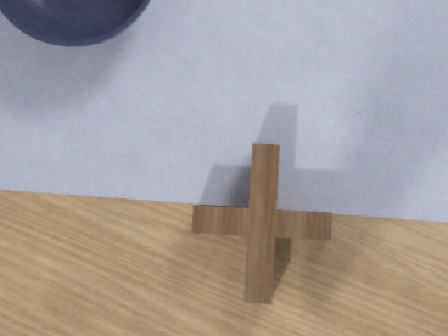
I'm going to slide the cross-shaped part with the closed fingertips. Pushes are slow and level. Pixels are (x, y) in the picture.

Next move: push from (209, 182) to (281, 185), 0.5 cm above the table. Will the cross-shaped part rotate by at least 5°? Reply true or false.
true
